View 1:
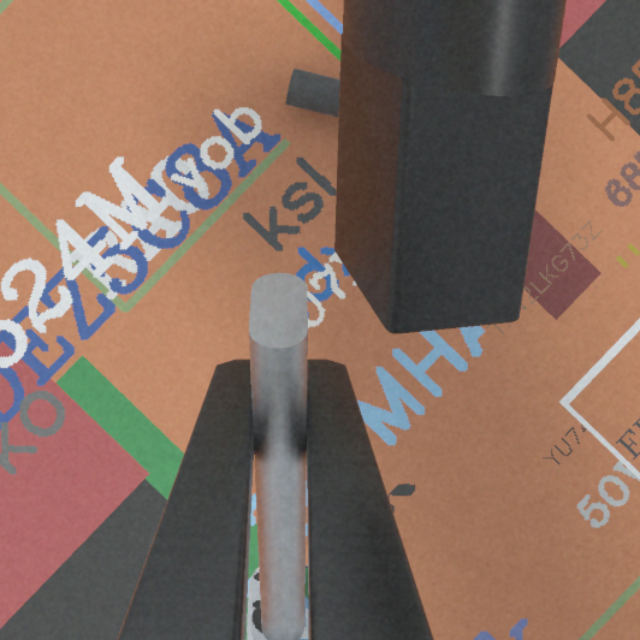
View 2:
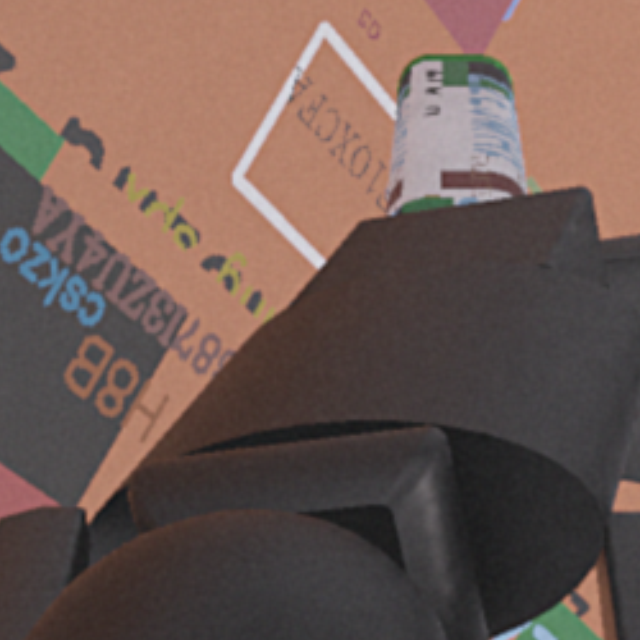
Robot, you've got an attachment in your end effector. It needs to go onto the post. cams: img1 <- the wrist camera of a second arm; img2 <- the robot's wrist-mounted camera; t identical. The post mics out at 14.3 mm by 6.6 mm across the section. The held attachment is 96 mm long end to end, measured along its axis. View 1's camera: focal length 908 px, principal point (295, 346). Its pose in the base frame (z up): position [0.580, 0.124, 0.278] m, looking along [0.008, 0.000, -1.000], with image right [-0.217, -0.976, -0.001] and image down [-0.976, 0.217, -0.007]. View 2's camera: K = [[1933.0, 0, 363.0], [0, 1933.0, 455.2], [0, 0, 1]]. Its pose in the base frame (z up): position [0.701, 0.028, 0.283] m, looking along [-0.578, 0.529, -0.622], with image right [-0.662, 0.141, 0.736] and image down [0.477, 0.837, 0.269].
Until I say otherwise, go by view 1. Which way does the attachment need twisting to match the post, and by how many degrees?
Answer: Clockwise, 13°
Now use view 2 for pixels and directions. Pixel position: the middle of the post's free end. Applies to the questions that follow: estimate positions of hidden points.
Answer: (462, 418)
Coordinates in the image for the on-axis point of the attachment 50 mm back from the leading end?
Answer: (363, 492)
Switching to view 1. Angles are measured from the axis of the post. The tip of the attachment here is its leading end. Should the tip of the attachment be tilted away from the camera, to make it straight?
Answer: Yes
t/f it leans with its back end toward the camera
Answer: false
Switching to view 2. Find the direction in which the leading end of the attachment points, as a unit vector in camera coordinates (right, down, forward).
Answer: [0.22, -0.37, 0.90]
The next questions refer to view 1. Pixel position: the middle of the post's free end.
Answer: (278, 308)
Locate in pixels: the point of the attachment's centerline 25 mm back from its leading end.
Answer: (439, 50)
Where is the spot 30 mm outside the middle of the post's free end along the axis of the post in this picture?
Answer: (275, 56)
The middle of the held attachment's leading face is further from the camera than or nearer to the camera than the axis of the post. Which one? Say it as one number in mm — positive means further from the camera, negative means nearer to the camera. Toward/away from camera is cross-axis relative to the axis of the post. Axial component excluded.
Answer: -1
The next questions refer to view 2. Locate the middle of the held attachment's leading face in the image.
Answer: (485, 277)
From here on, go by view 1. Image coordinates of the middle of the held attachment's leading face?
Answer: (420, 283)
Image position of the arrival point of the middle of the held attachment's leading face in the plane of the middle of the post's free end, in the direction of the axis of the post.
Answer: (416, 317)
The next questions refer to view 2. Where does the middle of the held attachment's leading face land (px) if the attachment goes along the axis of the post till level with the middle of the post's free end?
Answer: (484, 262)
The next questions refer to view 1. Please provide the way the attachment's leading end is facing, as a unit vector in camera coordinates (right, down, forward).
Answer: [-0.01, 0.87, 0.49]
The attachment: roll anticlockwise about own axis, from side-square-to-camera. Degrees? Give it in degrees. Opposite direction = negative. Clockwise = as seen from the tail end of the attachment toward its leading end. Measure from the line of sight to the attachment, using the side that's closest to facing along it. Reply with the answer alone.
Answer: 21
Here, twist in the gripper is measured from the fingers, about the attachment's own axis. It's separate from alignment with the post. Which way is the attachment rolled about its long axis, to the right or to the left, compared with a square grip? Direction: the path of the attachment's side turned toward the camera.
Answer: Right
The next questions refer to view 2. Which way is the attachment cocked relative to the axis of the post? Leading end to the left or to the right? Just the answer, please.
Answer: Right
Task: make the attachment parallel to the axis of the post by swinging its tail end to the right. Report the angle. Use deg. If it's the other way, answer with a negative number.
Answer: 10
